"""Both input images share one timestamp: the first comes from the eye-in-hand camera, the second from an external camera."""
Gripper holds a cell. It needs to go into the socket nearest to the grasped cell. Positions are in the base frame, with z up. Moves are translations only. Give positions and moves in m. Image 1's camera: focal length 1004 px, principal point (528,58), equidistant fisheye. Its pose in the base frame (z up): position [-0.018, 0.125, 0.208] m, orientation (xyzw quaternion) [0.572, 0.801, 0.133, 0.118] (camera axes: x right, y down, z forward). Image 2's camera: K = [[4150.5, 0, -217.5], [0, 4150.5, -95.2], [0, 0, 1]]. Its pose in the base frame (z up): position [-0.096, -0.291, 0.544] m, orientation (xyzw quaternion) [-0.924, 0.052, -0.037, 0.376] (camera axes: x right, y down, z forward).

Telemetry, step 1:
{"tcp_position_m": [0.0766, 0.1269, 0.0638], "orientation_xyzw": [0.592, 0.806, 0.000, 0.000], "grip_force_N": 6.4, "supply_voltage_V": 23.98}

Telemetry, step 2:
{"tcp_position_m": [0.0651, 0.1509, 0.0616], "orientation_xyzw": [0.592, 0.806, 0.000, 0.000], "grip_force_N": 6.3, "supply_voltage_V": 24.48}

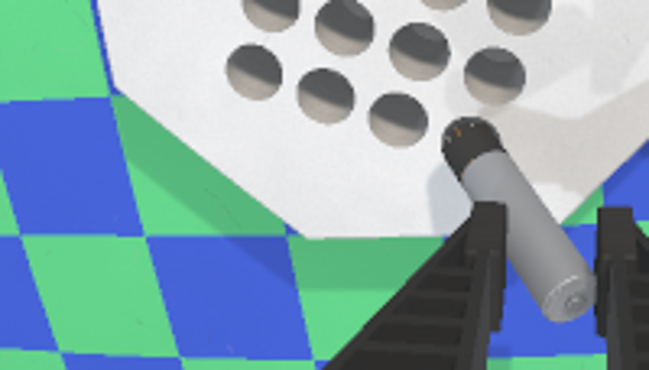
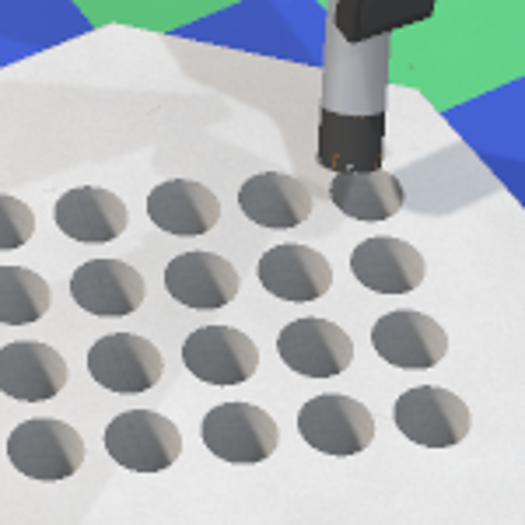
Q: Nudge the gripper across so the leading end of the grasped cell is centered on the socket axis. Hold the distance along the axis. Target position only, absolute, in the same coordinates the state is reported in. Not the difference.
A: [0.0695, 0.1523, 0.0616]
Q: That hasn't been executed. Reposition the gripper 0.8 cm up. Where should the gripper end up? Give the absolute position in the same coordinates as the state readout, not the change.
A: [0.0651, 0.1509, 0.0696]
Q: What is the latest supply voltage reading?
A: 24.48 V
